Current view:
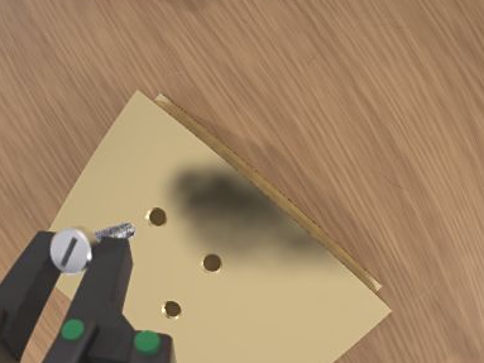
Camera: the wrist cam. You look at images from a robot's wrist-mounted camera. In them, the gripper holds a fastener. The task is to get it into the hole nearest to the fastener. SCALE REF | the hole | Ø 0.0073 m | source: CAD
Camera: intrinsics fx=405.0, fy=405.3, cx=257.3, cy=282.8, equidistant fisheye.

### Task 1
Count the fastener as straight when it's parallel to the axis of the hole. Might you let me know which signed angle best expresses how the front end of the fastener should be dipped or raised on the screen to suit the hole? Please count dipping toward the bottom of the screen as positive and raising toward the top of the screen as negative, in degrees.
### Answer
-9°

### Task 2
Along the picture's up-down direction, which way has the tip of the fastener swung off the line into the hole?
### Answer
Downward

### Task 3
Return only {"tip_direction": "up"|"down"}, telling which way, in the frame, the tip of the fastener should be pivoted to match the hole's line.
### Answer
{"tip_direction": "up"}

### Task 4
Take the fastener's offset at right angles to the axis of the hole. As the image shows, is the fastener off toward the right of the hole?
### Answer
Yes

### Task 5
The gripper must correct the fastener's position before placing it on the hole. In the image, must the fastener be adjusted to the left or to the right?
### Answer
To the left

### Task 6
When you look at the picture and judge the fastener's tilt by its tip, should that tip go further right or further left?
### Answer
The tip should go further right.

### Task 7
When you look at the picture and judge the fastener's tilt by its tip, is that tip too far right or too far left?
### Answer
The tip is too far left.

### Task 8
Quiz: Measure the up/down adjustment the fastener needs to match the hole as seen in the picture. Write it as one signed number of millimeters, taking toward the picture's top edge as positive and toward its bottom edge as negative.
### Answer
-3.3 mm
